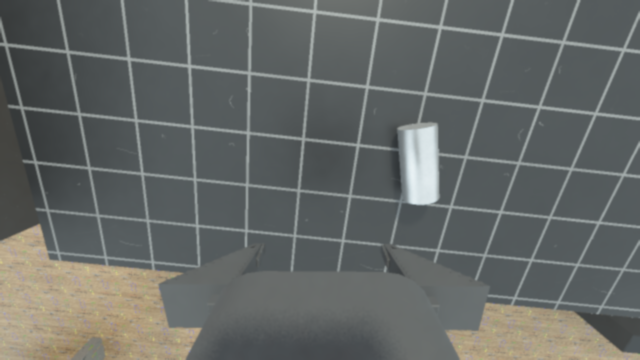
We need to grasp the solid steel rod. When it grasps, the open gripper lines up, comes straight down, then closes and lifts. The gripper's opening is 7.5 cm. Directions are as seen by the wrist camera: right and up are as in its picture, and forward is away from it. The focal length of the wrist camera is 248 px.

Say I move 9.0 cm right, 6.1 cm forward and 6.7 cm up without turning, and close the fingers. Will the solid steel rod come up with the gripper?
No.

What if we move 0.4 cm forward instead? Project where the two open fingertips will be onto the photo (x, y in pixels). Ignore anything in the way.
(266, 245) and (379, 246)

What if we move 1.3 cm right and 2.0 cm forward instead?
(289, 239) and (391, 240)

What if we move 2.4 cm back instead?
(256, 258) and (391, 259)

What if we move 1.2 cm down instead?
(265, 266) and (380, 266)
